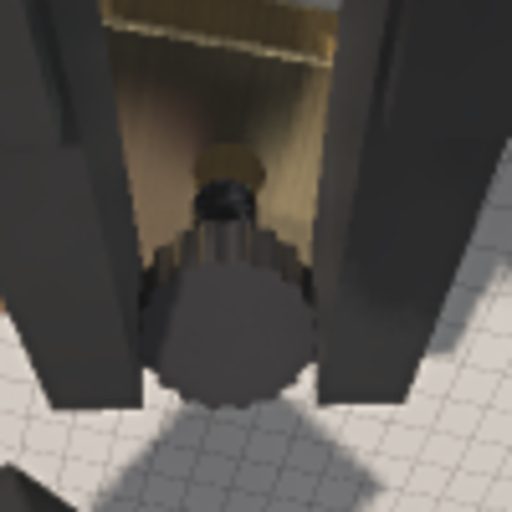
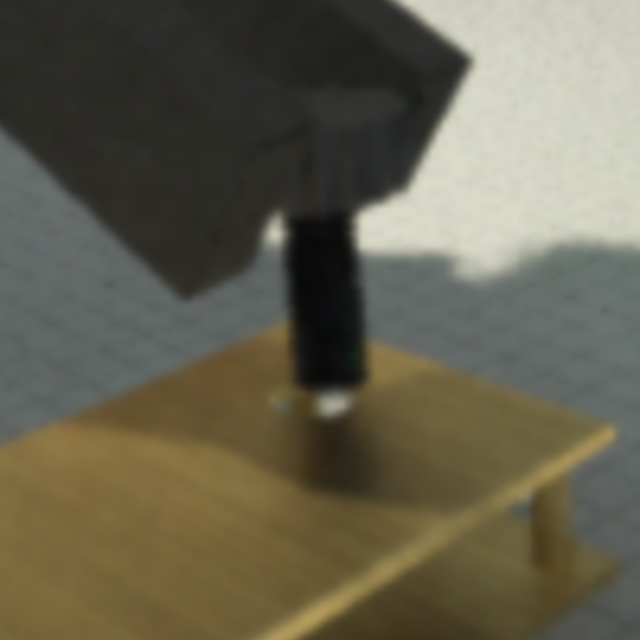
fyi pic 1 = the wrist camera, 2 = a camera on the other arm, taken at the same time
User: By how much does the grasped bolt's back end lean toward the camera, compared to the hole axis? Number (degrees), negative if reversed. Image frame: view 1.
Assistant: +2
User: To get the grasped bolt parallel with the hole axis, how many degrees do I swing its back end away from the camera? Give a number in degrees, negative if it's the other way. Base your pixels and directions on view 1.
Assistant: +2
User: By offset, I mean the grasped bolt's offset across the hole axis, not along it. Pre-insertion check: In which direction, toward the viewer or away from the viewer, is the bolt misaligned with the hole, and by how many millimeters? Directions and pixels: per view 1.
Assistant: Away from the viewer, 3.4 mm
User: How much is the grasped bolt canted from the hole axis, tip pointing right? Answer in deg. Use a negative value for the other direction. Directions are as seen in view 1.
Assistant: -2
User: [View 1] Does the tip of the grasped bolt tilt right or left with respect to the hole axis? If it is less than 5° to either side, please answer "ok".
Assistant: ok
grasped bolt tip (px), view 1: (224, 206)
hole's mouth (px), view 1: (228, 175)
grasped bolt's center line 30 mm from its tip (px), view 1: (227, 321)
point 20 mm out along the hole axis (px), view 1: (227, 250)
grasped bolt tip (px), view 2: (331, 380)
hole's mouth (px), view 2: (313, 395)
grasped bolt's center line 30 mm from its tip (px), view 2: (311, 139)
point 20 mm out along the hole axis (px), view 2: (301, 240)
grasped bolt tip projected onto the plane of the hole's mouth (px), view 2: (333, 403)
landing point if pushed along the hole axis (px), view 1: (225, 195)
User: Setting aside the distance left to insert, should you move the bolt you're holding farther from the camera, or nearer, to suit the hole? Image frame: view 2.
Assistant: Farther
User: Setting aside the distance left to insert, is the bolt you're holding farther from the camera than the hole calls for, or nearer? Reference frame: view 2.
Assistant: Nearer
